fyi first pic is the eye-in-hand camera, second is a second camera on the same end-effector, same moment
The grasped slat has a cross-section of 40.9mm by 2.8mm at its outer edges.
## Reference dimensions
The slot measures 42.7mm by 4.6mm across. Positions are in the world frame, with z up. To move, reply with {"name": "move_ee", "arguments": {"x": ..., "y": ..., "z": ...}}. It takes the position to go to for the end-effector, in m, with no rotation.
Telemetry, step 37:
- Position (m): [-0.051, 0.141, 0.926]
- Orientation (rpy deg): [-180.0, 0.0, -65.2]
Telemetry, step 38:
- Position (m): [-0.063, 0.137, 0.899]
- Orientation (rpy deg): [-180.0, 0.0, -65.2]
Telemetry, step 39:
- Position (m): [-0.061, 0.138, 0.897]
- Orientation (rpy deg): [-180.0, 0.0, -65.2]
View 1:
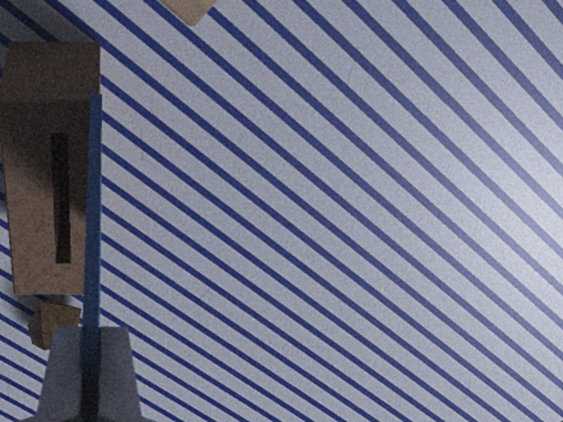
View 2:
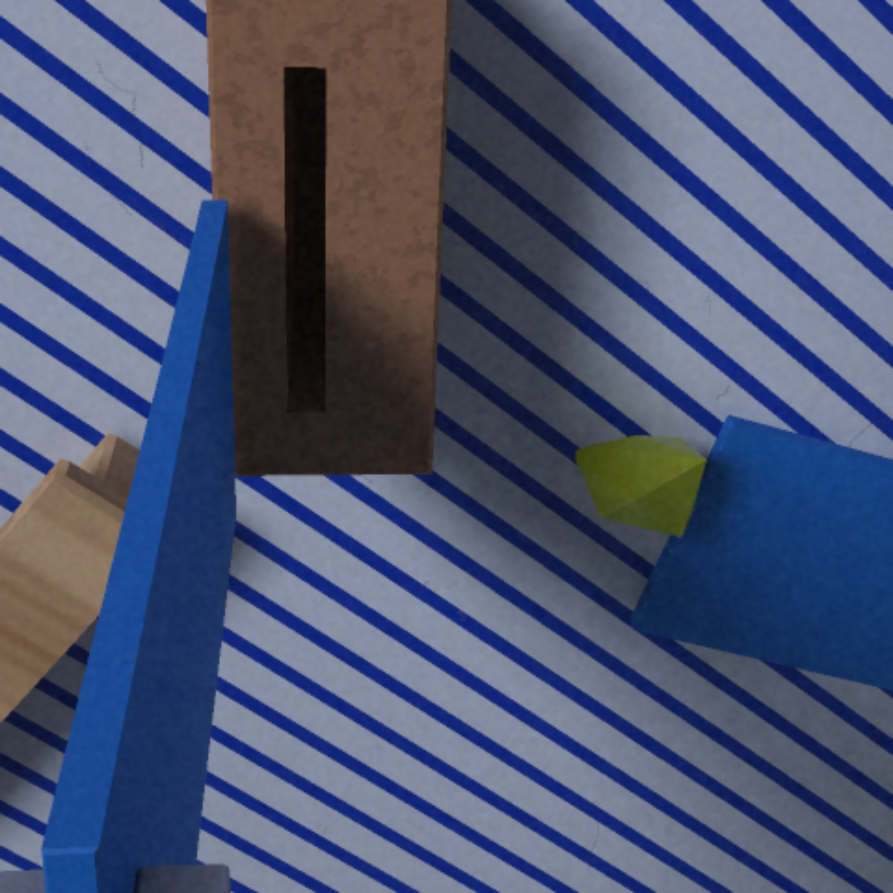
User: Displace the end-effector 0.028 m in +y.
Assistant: {"name": "move_ee", "arguments": {"x": -0.061, "y": 0.166, "z": 0.897}}
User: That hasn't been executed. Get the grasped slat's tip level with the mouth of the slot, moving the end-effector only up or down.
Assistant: {"name": "move_ee", "arguments": {"x": -0.061, "y": 0.138, "z": 0.894}}
